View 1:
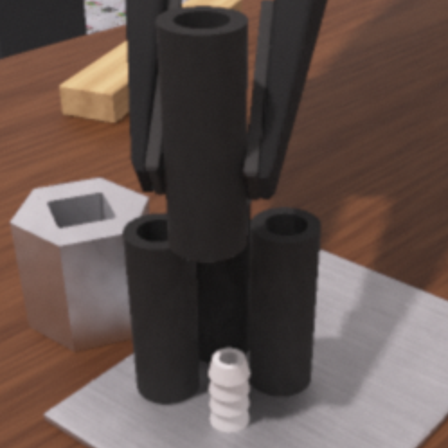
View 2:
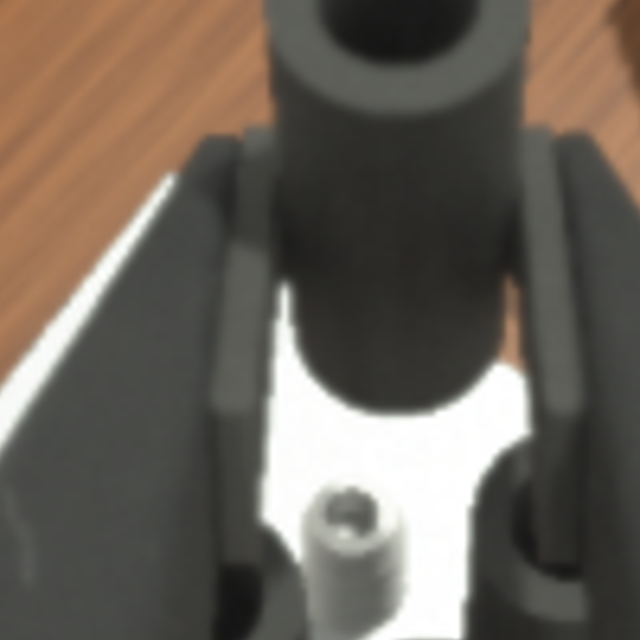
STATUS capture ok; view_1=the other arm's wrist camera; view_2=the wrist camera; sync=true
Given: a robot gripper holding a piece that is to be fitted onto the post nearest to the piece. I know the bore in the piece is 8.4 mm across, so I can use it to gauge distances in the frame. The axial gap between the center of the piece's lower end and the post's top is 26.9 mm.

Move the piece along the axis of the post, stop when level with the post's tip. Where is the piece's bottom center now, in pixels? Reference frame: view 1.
(210, 364)

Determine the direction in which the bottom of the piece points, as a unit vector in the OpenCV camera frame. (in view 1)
[0.00, 0.79, 0.61]

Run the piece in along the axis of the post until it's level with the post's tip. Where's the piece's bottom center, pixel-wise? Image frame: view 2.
(398, 483)

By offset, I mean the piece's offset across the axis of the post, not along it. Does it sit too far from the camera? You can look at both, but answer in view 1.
No.

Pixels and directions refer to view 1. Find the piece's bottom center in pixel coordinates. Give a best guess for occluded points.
(207, 242)

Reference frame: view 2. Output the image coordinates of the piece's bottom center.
(398, 323)

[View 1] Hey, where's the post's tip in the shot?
(229, 358)

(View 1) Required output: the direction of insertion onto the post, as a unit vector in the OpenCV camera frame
[-0.01, 0.79, 0.61]

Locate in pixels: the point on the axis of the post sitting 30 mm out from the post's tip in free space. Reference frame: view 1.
(228, 221)

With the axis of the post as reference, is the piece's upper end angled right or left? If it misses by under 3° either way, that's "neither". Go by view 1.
neither

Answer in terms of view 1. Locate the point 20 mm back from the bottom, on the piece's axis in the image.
(204, 133)

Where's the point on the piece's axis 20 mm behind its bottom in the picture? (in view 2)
(397, 168)

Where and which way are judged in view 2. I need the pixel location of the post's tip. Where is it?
(352, 513)

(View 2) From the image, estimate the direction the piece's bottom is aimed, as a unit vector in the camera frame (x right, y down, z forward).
[-0.02, 0.60, 0.80]

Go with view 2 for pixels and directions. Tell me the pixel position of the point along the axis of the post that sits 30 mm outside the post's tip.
(344, 335)
